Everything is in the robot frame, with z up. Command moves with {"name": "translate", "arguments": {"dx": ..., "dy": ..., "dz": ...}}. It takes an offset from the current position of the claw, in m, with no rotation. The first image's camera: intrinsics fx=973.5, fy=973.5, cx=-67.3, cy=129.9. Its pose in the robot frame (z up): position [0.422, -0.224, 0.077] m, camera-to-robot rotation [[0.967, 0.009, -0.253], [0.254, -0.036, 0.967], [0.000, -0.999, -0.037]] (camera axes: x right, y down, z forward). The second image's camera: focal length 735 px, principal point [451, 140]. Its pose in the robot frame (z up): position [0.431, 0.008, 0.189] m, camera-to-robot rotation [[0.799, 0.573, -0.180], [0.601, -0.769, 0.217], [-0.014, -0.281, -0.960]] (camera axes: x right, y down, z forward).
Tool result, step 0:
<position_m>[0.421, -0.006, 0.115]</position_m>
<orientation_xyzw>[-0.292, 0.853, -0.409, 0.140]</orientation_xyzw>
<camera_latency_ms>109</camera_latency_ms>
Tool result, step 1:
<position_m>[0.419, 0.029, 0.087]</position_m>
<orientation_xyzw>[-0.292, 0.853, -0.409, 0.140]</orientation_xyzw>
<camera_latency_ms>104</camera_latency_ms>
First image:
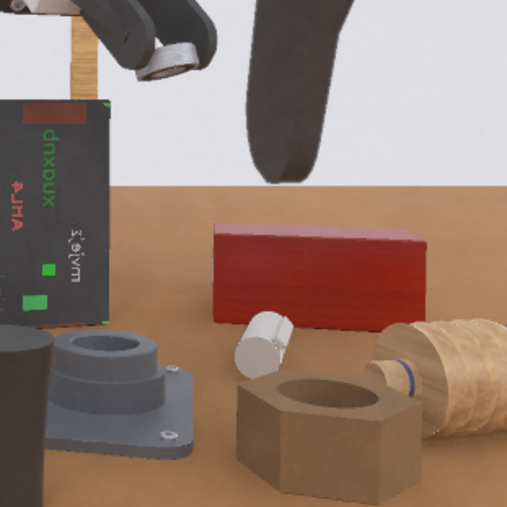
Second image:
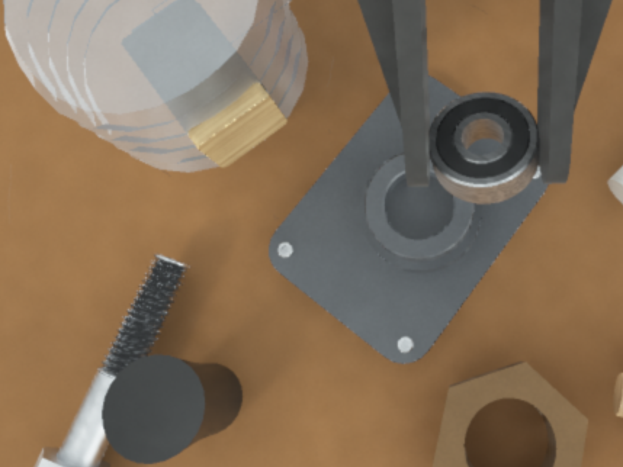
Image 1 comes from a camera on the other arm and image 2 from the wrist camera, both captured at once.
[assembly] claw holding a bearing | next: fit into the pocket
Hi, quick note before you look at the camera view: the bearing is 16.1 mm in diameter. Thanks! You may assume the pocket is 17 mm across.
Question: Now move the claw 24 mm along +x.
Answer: {"name": "translate", "arguments": {"dx": 0.024, "dy": 0.000, "dz": 0.000}}
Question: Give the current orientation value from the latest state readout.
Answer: [-0.292, 0.853, -0.409, 0.140]
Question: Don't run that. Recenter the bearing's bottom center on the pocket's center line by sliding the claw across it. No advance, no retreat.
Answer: {"name": "translate", "arguments": {"dx": -0.015, "dy": -0.003, "dz": 0.000}}
